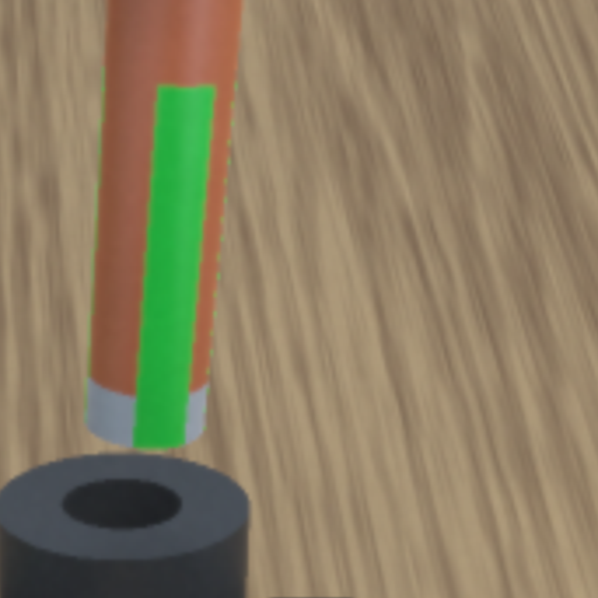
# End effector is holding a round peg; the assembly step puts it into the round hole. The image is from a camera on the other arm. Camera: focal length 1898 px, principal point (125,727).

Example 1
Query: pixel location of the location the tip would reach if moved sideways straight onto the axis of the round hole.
(121,421)
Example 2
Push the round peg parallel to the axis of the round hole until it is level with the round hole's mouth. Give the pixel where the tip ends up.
(143,505)
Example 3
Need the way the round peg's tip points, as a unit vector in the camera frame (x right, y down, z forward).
[-0.06, 0.83, 0.55]
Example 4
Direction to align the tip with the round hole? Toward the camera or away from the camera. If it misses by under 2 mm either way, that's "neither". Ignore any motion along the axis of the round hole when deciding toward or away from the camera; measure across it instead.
neither
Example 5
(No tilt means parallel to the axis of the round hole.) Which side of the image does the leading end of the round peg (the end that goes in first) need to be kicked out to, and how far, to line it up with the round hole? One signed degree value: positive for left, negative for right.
-4°
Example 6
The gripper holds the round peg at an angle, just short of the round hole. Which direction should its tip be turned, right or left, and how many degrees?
Right, 4 degrees
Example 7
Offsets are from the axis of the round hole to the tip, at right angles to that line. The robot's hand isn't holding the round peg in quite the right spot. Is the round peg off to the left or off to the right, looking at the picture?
It's off to the right.
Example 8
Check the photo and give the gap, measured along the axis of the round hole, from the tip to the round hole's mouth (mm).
7.1 mm
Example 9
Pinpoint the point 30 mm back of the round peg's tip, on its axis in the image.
(173,26)
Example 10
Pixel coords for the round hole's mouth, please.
(122,503)
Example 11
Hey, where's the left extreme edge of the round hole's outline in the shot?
(61,503)
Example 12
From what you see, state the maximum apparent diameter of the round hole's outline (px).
120 px
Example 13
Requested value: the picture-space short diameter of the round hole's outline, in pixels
50 px
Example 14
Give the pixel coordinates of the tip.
(144,423)
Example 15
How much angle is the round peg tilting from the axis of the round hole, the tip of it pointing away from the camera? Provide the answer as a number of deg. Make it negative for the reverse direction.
+2
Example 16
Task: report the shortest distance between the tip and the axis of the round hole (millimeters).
1.8 mm
